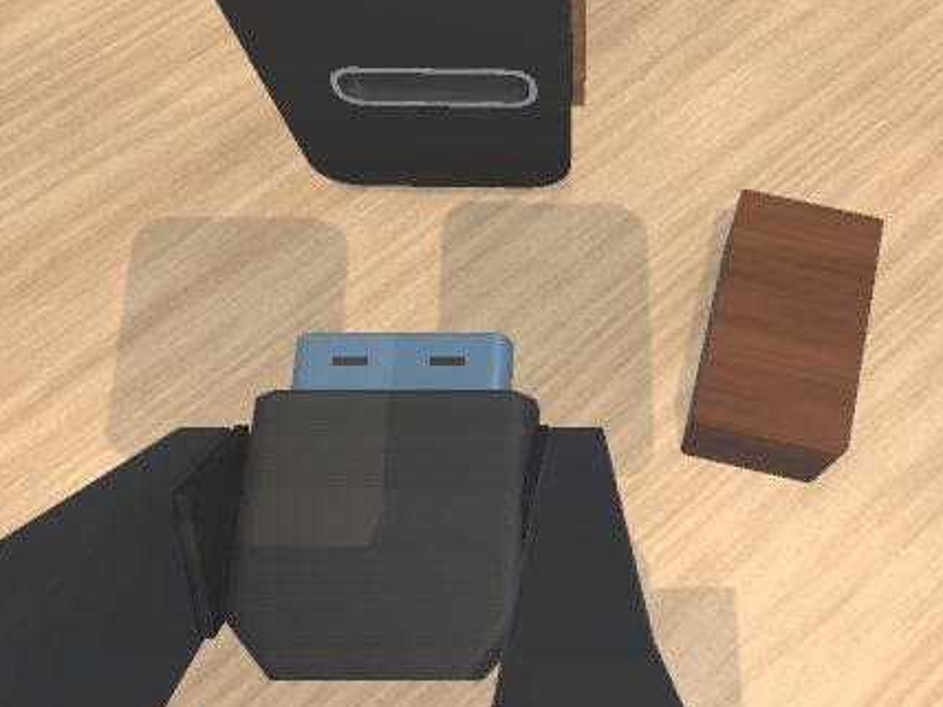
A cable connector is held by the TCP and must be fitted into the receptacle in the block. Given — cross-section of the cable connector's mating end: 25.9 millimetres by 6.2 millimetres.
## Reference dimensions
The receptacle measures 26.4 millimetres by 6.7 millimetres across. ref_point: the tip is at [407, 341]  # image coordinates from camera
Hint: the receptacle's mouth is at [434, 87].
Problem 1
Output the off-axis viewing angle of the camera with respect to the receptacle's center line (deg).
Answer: 56°
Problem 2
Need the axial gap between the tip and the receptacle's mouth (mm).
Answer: 39 mm
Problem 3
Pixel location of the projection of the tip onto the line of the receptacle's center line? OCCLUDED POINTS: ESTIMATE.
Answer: [415, 352]
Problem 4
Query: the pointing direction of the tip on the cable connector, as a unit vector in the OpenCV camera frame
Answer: [0.00, -0.94, 0.34]
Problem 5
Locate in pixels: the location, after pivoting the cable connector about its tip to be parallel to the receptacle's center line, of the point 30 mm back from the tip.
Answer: [387, 596]
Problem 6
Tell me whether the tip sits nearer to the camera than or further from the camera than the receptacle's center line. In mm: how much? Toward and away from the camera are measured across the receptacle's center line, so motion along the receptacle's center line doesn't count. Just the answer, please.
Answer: Nearer, 4 mm
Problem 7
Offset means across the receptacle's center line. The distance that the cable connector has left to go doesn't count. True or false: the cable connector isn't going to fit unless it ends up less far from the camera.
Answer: False
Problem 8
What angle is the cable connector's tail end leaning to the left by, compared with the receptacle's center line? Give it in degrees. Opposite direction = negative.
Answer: 0
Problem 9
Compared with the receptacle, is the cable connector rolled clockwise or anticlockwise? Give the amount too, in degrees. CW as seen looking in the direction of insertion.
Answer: Anticlockwise, 1°
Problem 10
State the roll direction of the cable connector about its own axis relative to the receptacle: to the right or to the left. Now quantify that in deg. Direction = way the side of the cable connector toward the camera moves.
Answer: Left, 1°
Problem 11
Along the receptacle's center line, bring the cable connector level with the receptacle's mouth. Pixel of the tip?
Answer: [428, 70]
